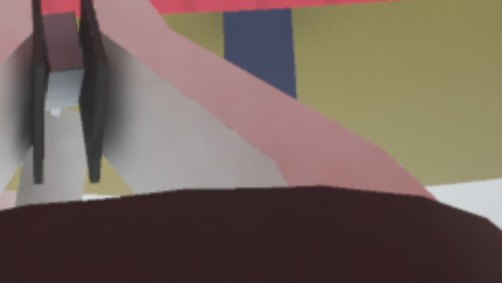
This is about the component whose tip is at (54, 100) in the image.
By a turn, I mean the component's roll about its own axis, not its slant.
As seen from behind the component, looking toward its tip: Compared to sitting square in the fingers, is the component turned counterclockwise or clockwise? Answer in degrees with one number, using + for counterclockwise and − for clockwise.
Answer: 7
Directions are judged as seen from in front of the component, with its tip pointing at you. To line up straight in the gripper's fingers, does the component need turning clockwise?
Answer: no
